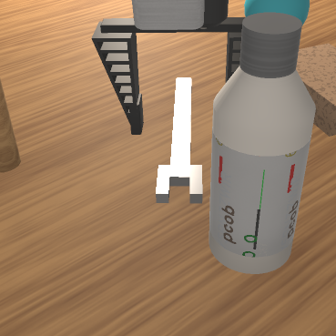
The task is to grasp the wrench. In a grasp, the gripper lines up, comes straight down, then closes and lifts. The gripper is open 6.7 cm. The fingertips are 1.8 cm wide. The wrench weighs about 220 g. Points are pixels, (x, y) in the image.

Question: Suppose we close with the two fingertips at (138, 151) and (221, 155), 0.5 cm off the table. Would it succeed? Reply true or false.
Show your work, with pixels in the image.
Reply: Way in: clear.
The fingers overlap it by 0.4 cm from their tips.
Width at the pads: 1.5 cm
Once gripped, the pads press on it head-on.
Weight: about 220 g
Center of mass: (181, 135), 2.6 cm horizontally from the middle of where it's gripped
The pads can hold that.
Answer: true
